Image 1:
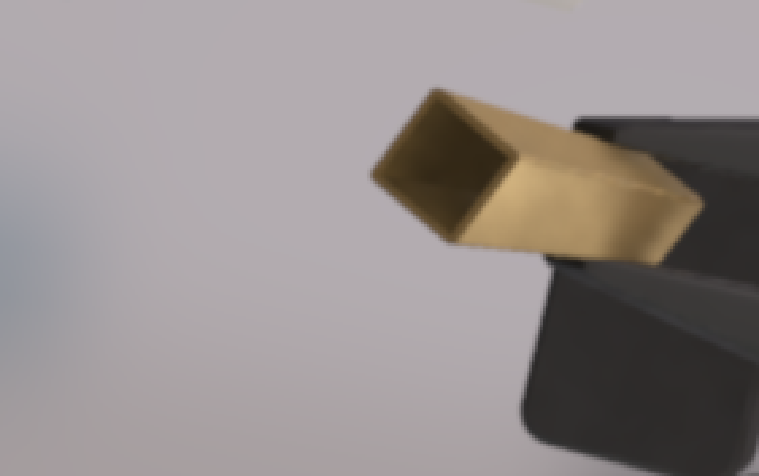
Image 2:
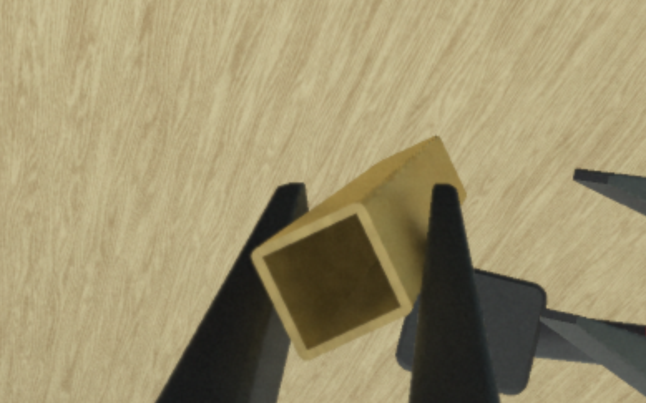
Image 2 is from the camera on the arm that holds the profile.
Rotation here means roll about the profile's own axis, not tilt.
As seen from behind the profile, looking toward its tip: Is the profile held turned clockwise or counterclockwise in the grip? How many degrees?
25 degrees counterclockwise

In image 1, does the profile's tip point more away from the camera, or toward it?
Toward

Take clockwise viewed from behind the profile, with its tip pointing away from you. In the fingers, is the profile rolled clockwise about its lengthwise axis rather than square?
No

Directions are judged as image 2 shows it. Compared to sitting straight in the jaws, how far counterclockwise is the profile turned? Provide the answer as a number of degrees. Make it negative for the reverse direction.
+25

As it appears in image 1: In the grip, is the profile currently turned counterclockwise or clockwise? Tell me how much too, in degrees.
25 degrees clockwise
